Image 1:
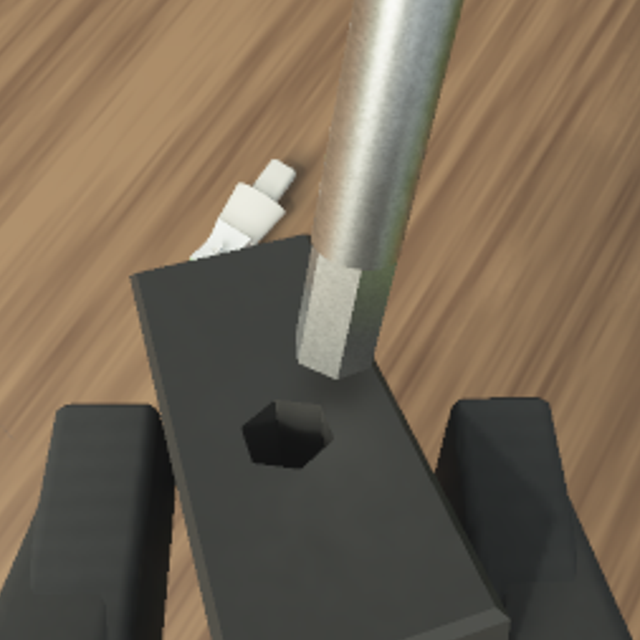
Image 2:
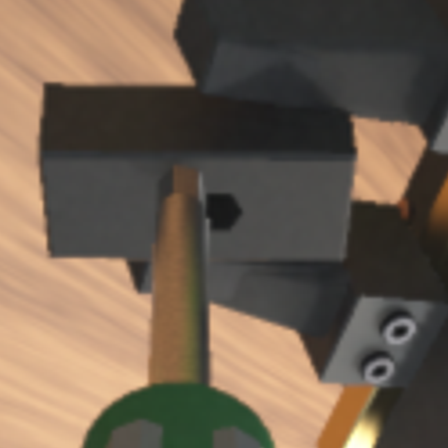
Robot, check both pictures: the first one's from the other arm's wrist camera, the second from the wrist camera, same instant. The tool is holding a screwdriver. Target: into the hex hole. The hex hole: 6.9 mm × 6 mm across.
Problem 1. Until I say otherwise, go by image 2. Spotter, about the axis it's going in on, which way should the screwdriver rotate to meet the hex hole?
Counterclockwise

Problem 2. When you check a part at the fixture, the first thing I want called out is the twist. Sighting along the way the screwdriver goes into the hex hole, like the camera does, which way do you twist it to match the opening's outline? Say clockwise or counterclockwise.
counterclockwise

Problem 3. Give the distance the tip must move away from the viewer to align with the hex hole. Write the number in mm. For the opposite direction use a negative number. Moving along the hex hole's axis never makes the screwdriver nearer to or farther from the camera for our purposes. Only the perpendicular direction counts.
+5

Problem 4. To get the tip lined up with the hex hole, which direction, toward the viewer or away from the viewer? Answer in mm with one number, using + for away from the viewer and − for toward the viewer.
+5

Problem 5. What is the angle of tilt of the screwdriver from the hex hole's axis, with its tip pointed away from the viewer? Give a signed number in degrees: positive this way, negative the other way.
+14

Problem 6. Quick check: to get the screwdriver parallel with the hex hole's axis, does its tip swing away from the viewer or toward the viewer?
toward

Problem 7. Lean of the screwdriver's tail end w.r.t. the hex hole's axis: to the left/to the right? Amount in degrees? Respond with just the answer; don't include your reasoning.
0°

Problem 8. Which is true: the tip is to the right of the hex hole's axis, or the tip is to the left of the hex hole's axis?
left

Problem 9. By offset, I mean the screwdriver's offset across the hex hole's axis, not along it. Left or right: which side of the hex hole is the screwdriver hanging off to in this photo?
left
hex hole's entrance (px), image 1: (287, 433)
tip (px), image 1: (332, 355)
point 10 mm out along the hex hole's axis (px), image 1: (273, 328)
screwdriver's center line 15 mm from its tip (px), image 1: (369, 180)
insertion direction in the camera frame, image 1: [0.05, 0.78, 0.62]
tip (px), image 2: (181, 186)
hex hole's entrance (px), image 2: (217, 212)
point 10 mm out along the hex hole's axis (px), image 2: (219, 260)
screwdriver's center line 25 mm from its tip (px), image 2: (180, 272)
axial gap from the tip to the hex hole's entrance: 2 mm
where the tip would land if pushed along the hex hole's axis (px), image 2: (181, 179)
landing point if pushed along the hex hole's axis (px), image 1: (333, 369)
